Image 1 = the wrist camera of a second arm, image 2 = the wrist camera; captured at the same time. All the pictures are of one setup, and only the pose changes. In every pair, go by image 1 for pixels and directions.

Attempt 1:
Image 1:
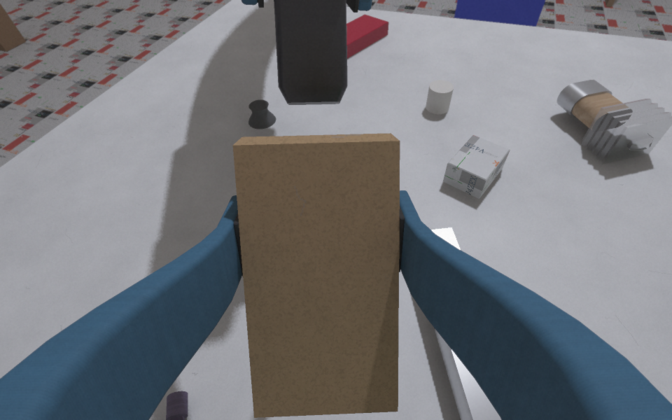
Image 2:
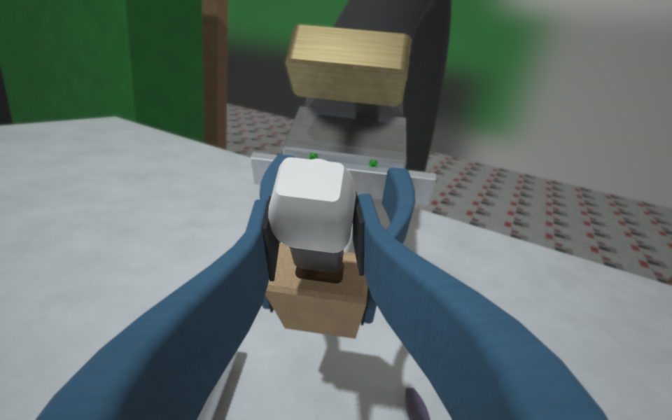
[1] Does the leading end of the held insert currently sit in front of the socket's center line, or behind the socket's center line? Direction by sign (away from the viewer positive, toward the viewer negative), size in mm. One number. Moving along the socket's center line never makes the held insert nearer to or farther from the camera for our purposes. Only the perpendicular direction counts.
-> +0.1
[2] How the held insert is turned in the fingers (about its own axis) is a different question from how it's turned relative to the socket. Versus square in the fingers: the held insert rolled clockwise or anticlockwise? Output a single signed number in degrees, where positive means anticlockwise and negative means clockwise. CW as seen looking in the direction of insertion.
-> -12
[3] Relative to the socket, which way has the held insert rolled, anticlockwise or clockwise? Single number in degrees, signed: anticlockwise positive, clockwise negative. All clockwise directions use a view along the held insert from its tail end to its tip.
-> 0
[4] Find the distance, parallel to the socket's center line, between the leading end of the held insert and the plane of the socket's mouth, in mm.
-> 7.7 mm

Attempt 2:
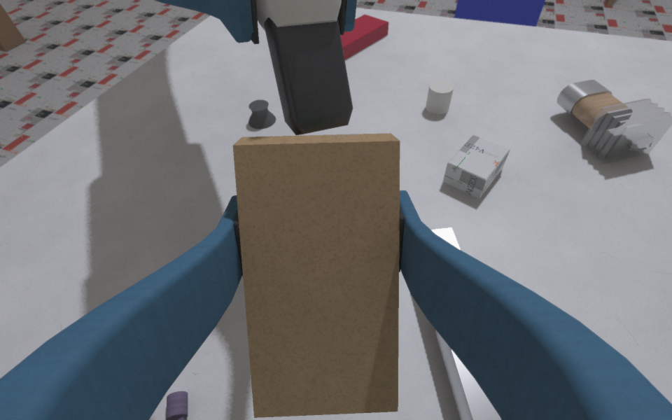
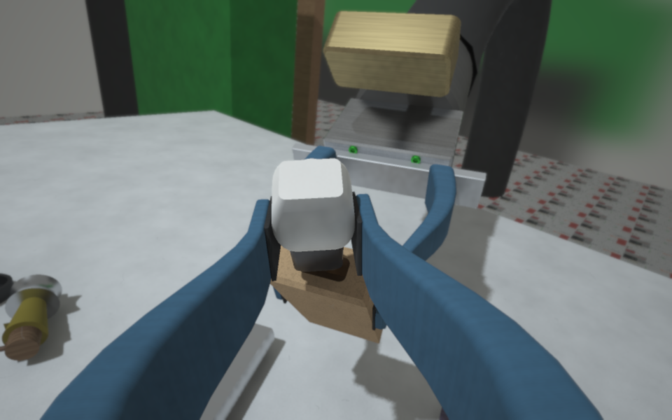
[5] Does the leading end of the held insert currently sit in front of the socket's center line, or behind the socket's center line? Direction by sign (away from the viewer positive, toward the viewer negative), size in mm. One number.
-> 0.0
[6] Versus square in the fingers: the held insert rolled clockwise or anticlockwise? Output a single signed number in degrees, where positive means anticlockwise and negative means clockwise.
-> 0
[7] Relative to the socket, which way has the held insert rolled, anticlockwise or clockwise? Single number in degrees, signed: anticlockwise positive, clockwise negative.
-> +22
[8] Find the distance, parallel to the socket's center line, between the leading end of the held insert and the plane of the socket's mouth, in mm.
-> 1.3 mm

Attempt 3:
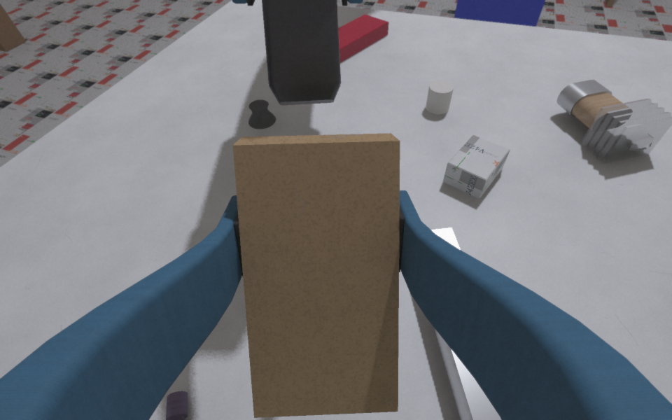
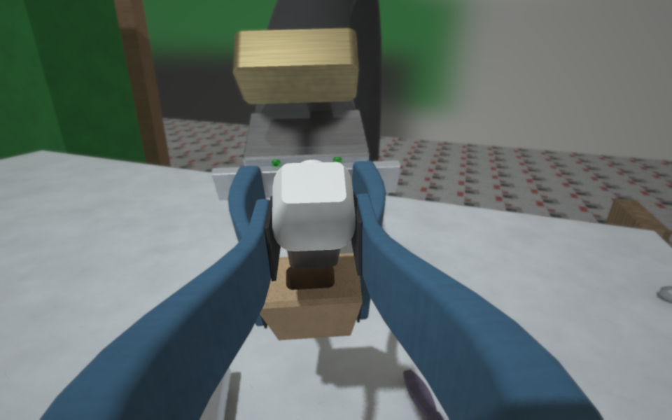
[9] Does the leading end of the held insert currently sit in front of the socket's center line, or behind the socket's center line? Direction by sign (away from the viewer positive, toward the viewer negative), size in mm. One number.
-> -3.5
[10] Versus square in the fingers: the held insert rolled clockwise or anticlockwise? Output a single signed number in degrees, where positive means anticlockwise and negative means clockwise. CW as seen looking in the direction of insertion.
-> 0
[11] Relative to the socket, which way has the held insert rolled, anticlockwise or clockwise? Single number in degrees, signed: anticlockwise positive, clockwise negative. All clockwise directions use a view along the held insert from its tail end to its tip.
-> 0
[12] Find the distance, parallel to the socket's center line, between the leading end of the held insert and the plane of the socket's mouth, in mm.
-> 7.6 mm

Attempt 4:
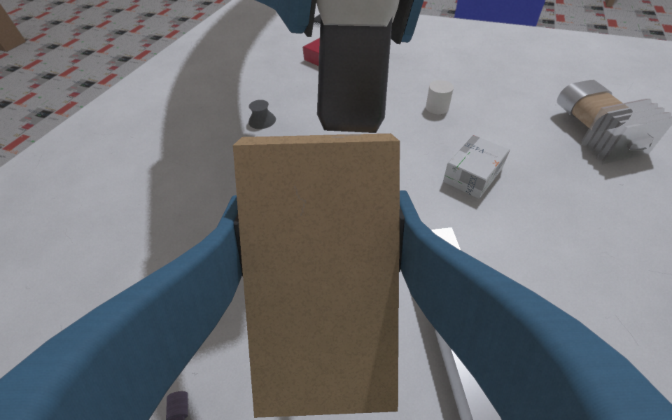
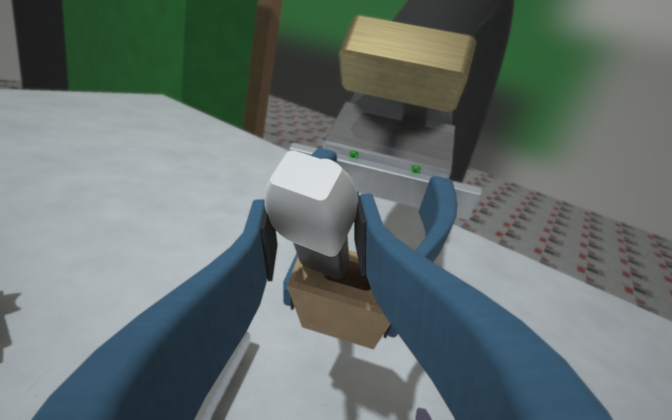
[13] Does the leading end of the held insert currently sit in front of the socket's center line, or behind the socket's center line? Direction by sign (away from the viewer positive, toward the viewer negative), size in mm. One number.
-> +0.2
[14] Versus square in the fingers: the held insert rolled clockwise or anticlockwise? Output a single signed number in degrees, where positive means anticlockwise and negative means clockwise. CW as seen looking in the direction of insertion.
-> -28
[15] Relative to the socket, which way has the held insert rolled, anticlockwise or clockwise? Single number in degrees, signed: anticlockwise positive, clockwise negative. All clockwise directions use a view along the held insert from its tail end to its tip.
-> -8
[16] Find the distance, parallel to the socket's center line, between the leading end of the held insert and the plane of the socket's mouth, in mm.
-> 0.7 mm

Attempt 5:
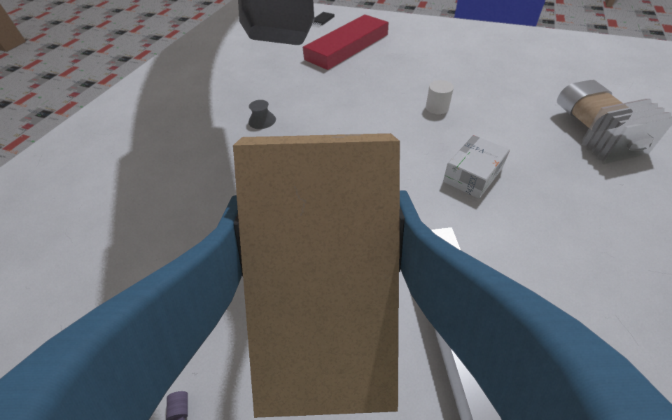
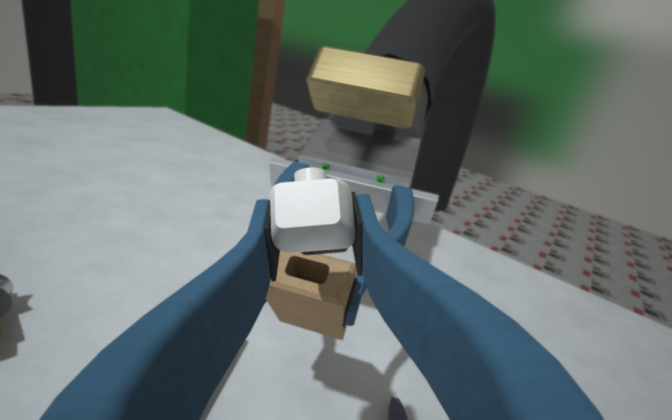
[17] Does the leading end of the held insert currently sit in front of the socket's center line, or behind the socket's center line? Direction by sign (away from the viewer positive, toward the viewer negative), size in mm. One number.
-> -2.7
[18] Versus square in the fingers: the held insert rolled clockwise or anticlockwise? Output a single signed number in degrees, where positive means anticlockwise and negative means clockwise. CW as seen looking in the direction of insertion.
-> +1
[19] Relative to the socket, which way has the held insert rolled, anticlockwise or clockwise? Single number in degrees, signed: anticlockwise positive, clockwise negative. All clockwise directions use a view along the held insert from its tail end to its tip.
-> +20
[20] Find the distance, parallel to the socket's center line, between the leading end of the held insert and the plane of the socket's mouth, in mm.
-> 22.4 mm
